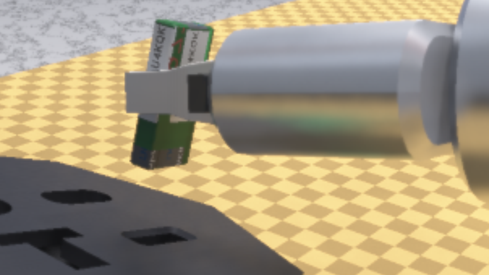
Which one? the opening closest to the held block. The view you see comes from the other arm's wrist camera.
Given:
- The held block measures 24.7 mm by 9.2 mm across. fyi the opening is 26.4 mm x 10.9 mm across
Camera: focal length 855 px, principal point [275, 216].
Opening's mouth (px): [159, 235]
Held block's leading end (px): [159, 164]
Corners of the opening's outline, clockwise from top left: [123, 233], [173, 227], [194, 237], [144, 244]
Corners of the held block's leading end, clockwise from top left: [130, 163], [169, 158], [185, 164], [147, 170]
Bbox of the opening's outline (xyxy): [123, 227, 194, 244]
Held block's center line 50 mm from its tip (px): [185, 27]
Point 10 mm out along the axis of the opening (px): [164, 209]
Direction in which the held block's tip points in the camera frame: [-0.22, 0.93, 0.28]
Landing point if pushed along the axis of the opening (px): [146, 229]
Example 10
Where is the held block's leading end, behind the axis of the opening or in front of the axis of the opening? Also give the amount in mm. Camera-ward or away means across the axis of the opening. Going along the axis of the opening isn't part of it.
Behind, 5 mm
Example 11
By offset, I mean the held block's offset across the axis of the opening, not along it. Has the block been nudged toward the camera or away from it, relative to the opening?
Away from it
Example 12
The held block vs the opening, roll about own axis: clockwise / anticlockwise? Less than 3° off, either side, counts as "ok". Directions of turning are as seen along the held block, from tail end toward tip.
Anticlockwise
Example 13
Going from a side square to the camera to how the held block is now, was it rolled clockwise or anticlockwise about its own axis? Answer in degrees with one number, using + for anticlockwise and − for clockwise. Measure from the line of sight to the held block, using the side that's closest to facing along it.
-35
